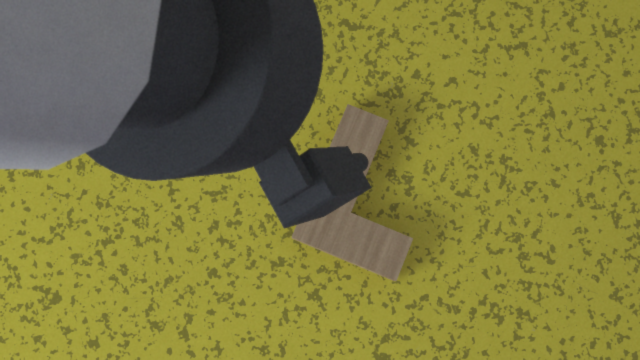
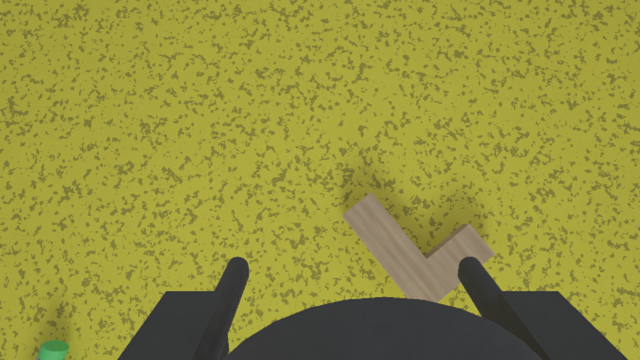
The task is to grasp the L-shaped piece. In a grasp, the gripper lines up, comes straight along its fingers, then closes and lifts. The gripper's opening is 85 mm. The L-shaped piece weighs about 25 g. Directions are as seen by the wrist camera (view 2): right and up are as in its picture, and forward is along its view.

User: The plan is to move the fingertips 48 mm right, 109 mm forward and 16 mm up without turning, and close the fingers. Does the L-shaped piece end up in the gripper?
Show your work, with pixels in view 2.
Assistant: Open fingertips: (347, 209) and (469, 209)
Their height above the table: 7 mm
Way in: a finger hits the L-shaped piece at (346, 220).
Answer: No.

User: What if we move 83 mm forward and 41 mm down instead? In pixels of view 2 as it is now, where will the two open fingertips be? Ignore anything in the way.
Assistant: (274, 303) and (408, 303)

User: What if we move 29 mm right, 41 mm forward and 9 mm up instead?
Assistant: (319, 233) and (484, 233)
